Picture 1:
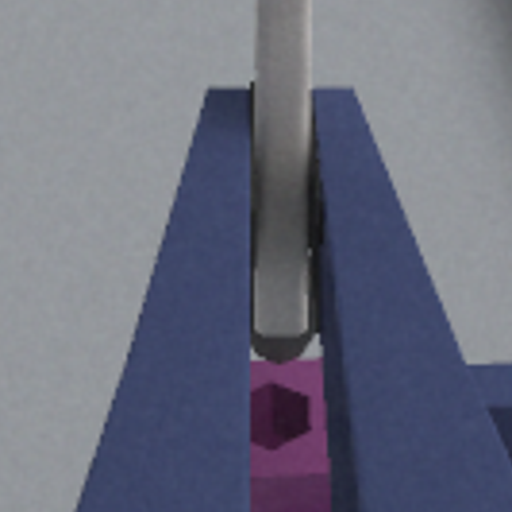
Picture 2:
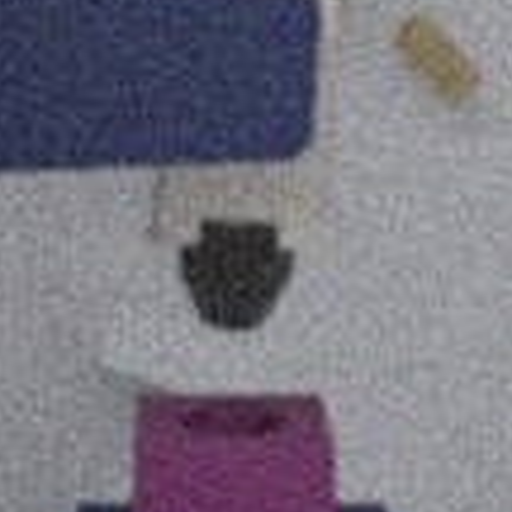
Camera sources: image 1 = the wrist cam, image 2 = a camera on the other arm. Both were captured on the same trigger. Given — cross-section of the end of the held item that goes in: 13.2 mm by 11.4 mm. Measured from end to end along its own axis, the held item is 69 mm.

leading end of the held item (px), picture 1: (279, 348)
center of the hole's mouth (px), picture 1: (271, 415)
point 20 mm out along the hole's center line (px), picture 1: (263, 303)
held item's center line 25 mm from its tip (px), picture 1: (280, 195)
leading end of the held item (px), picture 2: (232, 322)
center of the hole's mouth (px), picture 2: (232, 420)
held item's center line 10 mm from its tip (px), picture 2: (237, 236)
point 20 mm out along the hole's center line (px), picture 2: (232, 250)
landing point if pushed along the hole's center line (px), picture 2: (231, 425)
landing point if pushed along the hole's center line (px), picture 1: (283, 414)

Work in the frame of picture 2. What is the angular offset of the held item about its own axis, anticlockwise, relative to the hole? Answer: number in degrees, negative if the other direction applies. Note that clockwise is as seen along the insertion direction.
0

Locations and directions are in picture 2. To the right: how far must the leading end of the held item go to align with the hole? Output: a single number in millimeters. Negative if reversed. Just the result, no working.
0.0

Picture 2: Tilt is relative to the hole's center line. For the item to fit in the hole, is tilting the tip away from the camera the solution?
No

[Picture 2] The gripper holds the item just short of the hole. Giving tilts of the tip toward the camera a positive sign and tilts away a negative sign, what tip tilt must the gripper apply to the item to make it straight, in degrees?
+3°

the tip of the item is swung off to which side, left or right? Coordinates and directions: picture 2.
left

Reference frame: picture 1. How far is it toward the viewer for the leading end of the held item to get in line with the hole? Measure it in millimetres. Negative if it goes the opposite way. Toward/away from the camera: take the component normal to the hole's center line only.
-0.1
